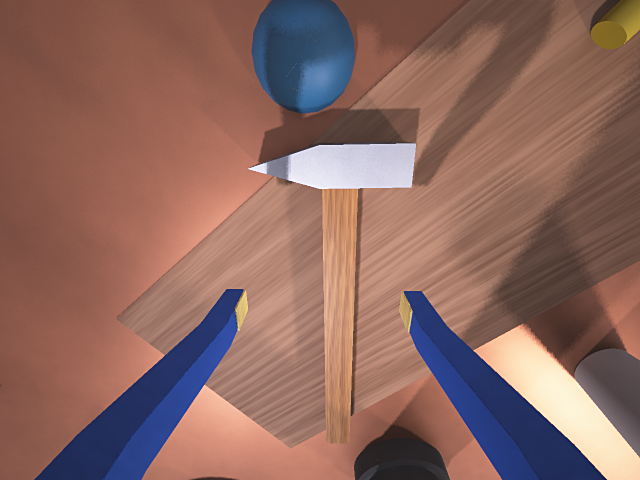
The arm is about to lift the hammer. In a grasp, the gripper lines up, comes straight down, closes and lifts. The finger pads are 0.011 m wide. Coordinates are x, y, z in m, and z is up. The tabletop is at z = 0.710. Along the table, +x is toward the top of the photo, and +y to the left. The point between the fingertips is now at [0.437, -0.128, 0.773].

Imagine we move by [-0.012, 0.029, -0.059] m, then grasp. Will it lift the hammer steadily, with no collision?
No.

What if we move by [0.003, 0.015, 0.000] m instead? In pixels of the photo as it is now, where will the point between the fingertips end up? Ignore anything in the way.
[291, 294]

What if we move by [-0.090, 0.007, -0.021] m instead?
[312, 395]
